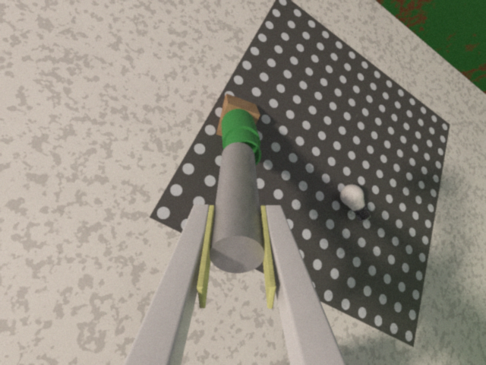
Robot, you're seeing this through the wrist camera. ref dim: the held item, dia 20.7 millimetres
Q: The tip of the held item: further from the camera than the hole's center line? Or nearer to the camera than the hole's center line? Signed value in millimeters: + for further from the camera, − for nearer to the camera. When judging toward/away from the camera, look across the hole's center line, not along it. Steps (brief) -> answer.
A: Leading end at (238, 157), hole at (243, 155)
Gap along the axis ≈ 10.7 mm
Pushed straight in, it lands at (236, 149)
Its miss has a component of 7.7 px nearer to the camera
Scale that way ≈ 1.31 px/mm
Offset = 7.7 / 1.31 = 5.9 mm
Answer: -5.9

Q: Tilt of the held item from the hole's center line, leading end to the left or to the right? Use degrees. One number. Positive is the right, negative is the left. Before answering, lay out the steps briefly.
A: Leading end at (238, 157)
50 mm back along its center line: (237, 207)
If it were straight, that would be at (246, 210)
The difference has a component of 8.1 px to the left
At about 2.13 px/mm, that's 8.1 / 2.13 = 3.8 mm
Its back end leans asin(3.8 / 50) = 4° that way, so its leading end points to the right
Answer: 4

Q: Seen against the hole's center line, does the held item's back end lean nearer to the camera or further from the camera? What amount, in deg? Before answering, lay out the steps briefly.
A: If it were straight, the held item would be seen about 30° from end-on
It's seen about 28° from end-on
Its back end leans 30 - 28 = 2° nearer to the camera, so its leading end points further from the camera
Answer: Nearer, 2°

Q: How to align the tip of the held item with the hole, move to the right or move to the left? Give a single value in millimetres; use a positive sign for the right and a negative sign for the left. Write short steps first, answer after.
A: Leading end at (238, 157), hole at (243, 155)
Gap along the axis ≈ 10.7 mm
Pushed straight in, it lands at (236, 149)
Its miss has a component of 5.8 px to the left
Scale that way ≈ 1.5 px/mm
Offset = 5.8 / 1.5 = 3.9 mm
Answer: 3.9
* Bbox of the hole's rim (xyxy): [228, 141, 259, 169]
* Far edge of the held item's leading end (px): (240, 171)
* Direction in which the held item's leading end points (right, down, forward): [-0.01, -0.55, 0.83]
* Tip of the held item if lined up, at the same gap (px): (245, 164)
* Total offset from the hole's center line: 7.0 mm
